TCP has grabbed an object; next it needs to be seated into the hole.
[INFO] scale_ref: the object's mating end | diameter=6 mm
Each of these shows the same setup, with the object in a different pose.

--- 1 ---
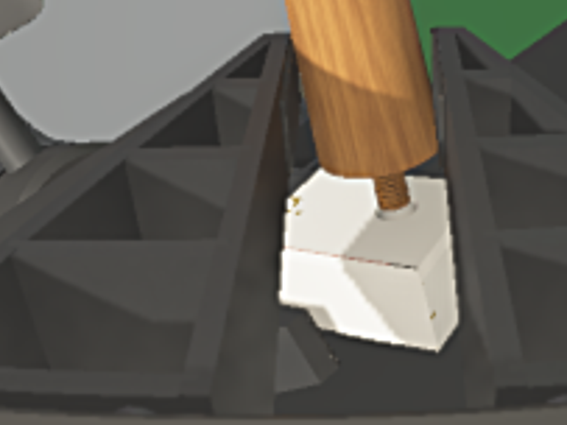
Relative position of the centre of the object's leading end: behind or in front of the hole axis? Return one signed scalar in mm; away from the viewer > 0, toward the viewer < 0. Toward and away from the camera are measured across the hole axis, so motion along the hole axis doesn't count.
-1.5

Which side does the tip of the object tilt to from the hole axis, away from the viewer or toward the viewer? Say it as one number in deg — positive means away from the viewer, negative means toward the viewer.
-4
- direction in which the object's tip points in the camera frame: [0.19, 0.93, 0.32]
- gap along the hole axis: 1.9 mm

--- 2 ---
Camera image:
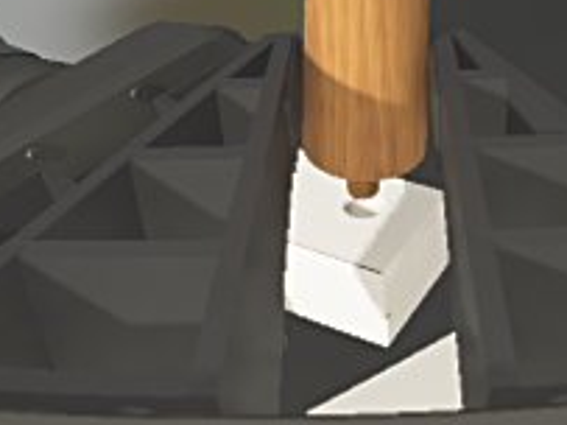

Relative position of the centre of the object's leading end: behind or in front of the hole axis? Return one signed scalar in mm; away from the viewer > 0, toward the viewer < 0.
-4.8

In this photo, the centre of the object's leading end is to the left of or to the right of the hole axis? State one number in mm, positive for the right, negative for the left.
0.1

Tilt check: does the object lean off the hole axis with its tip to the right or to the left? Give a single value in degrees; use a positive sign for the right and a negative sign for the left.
-4

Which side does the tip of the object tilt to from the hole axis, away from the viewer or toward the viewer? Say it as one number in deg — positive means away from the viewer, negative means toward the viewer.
3
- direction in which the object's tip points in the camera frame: [-0.05, 0.86, 0.51]
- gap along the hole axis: 7.0 mm

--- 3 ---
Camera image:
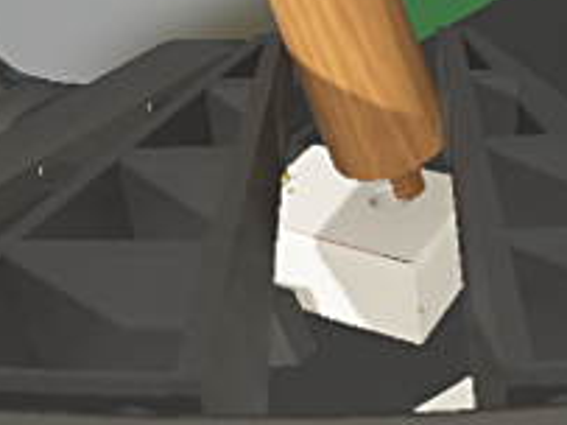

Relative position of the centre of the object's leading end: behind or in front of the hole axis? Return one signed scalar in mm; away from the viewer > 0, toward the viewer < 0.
0.3

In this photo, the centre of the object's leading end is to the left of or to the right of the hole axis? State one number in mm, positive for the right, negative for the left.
3.8

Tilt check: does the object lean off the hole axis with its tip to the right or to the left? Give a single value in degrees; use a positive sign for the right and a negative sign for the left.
14

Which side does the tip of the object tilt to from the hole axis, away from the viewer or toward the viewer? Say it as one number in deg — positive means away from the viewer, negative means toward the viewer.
1
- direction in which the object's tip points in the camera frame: [0.31, 0.85, 0.44]
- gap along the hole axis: 0.8 mm

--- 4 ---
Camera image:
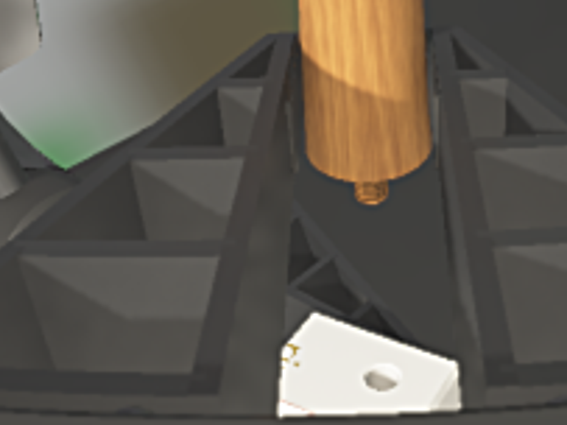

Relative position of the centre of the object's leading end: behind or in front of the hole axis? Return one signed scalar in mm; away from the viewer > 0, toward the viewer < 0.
0.0

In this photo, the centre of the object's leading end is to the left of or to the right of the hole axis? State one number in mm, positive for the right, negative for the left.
0.0

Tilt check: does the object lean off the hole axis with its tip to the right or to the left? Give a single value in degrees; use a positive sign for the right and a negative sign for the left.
0

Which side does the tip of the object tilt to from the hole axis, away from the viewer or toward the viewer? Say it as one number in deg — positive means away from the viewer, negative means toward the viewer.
0
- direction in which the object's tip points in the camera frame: [0.01, 0.88, 0.48]
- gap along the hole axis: 48.3 mm

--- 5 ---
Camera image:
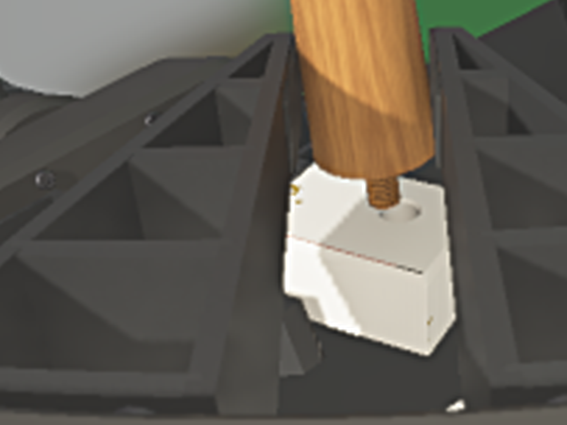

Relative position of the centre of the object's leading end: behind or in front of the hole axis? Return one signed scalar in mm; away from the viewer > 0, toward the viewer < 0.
-1.3

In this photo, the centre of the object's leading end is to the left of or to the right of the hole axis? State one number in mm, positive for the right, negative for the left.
-2.5

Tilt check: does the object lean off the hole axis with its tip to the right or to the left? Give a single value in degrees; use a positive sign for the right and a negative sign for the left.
6

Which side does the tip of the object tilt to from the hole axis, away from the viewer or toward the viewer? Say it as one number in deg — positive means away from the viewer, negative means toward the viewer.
-1
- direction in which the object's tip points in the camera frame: [0.12, 0.92, 0.38]
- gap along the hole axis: 2.8 mm
